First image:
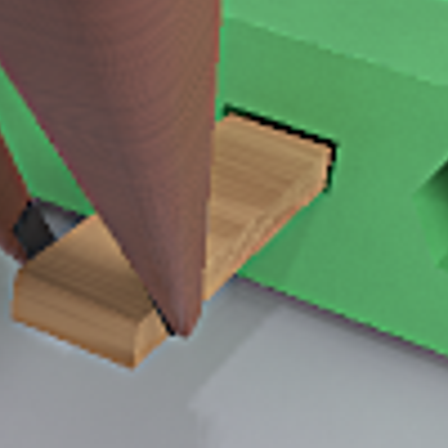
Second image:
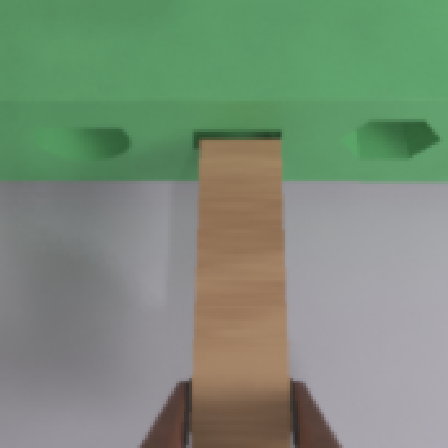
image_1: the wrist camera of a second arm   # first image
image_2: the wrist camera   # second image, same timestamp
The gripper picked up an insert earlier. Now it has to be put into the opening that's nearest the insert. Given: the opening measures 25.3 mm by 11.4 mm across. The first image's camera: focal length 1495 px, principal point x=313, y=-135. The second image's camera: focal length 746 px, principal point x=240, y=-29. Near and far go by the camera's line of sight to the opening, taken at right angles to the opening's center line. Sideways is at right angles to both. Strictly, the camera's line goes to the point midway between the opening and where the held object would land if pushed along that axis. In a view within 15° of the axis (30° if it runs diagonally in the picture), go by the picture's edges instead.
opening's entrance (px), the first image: x=275, y=148
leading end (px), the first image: x=276, y=150
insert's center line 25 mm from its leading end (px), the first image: x=218, y=198
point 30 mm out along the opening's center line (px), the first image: x=204, y=207
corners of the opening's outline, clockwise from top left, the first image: x=223, y=102, x=338, y=142, x=328, y=194, x=215, y=154
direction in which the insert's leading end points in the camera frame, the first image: [0.40, -0.18, 0.90]
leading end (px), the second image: x=240, y=146
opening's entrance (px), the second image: x=236, y=140
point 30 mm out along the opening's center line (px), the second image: x=236, y=247
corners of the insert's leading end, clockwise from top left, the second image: x=200, y=139, x=280, y=139, x=279, y=152, x=201, y=152
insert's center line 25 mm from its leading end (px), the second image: x=240, y=235
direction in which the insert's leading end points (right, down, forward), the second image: [0.00, -0.79, 0.62]
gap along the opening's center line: 0.2 cm
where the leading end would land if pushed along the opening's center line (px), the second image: x=240, y=138
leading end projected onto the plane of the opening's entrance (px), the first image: x=281, y=145
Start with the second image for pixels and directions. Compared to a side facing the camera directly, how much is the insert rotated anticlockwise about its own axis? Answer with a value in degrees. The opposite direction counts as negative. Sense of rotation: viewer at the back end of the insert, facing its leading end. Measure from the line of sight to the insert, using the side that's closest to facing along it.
0
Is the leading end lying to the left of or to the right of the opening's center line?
right
